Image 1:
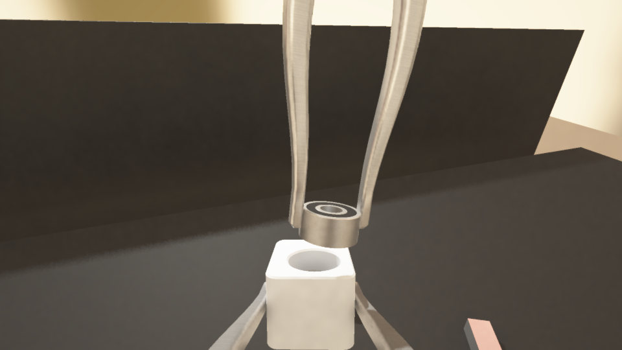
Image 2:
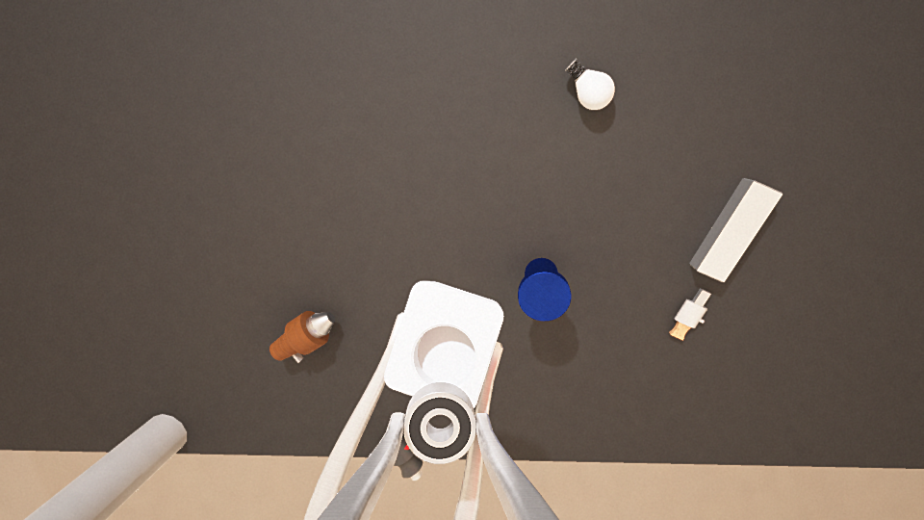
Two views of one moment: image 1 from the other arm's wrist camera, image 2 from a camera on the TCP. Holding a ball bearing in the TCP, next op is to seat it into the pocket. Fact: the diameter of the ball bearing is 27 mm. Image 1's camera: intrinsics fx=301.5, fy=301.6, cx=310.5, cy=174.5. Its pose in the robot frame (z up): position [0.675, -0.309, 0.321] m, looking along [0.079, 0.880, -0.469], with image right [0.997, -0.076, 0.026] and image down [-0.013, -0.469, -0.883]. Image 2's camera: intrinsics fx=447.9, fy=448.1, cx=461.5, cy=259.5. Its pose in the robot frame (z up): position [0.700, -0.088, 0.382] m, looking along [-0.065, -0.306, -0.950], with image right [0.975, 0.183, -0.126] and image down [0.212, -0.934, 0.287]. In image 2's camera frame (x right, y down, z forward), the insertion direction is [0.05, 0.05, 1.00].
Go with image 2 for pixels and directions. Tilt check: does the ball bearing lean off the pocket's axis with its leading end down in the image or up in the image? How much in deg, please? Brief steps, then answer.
Leading end at [440, 415]
10 mm back along its center line: [440, 425]
If it were straight, that would be at [437, 423]
The difference has a component of 1.8 px down in the image
At about 2.72 px/mm, that's 1.8 / 2.72 = 0.7 mm
Its back end leans asin(0.7 / 10) = 4° that way, so its leading end points up in the image
So: 4° up
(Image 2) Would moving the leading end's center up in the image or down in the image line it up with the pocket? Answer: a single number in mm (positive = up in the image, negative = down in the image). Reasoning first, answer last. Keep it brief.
Leading end at [440, 415], pocket at [444, 357]
Gap along the axis ≈ 19.1 mm
Pushed straight in, it lands at [444, 403]
Its miss has a component of 45.4 px down in the image
Scale that way ≈ 2.3 px/mm
Offset = 45.4 / 2.3 = 19.7 mm
So: 19.7
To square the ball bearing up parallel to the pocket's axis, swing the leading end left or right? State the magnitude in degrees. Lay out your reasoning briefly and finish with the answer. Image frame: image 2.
Leading end at [440, 415]
10 mm back along its center line: [440, 425]
If it were straight, that would be at [437, 423]
The difference has a component of 2.6 px right
At about 2.66 px/mm, that's 2.6 / 2.66 = 1.0 mm
Its back end leans asin(1.0 / 10) = 6° that way, so its leading end points left
So: 6° right
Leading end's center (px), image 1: [328, 236]
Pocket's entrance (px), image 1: [314, 258]
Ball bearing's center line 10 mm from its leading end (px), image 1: [330, 215]
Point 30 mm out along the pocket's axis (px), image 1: [314, 203]
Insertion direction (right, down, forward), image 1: [0.00, 0.99, 0.14]
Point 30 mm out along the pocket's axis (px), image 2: [436, 370]
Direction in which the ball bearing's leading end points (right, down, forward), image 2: [-0.04, -0.01, 1.00]
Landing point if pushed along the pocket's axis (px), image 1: [327, 275]
